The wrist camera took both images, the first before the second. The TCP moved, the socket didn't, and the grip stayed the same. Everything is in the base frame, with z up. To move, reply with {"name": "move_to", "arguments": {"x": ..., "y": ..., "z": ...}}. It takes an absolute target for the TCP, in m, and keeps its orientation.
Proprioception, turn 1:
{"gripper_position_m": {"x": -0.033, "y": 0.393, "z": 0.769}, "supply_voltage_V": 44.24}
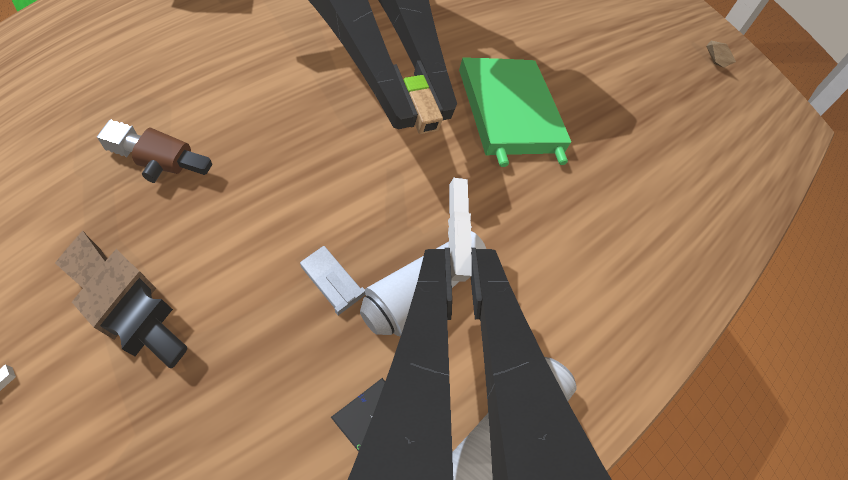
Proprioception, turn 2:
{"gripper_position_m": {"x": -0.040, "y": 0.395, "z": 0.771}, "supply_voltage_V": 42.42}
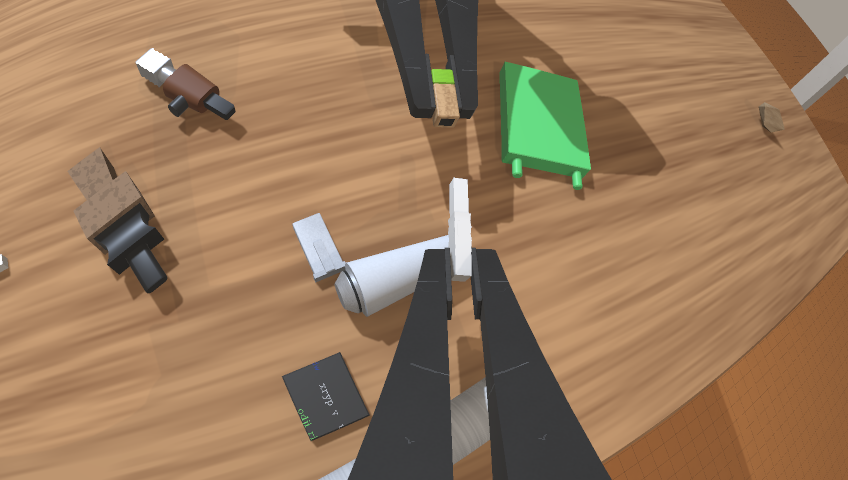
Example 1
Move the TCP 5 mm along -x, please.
{"name": "move_to", "arguments": {"x": -0.045, "y": 0.395, "z": 0.771}}
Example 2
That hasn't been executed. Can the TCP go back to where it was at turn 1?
{"name": "move_to", "arguments": {"x": -0.033, "y": 0.393, "z": 0.769}}
